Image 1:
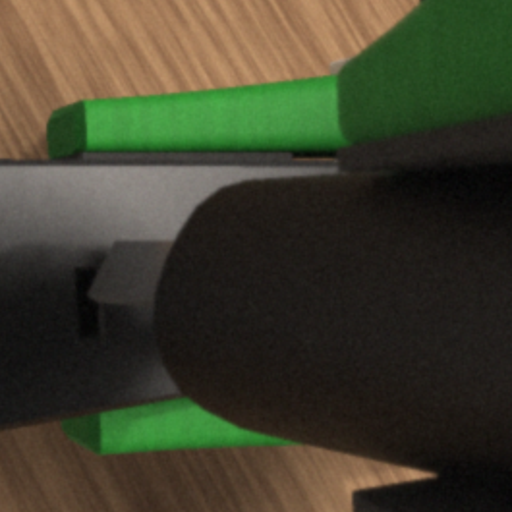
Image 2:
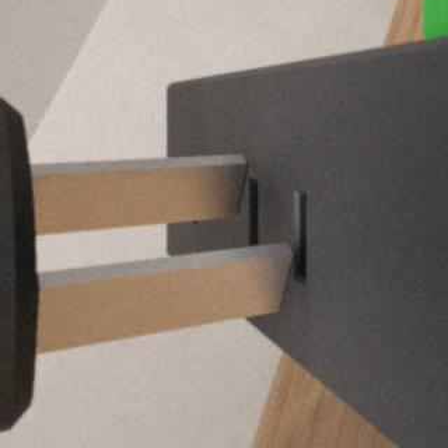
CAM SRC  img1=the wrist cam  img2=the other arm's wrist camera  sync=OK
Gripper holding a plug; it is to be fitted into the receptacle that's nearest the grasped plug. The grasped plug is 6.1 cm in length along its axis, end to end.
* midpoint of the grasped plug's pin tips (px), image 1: [153, 298]
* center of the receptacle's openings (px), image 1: [146, 298]
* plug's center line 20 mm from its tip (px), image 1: [270, 308]
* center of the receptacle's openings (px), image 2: [274, 226]
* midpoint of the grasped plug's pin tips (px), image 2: [263, 228]
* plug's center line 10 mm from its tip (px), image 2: [144, 240]
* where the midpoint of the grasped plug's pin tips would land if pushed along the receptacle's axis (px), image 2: [275, 226]
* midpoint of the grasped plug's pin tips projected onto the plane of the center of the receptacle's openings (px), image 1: [147, 298]
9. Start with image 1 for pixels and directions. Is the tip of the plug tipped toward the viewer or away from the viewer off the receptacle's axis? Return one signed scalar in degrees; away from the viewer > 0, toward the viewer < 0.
-2
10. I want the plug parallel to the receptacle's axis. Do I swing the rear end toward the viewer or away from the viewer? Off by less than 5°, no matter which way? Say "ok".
ok
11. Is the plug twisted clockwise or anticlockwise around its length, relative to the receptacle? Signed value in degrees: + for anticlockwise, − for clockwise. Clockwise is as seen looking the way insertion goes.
-32
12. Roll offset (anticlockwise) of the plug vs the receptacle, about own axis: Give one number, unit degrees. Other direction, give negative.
-32
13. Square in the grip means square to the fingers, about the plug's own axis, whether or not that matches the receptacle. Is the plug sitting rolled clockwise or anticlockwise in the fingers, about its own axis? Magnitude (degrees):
clockwise, 32°
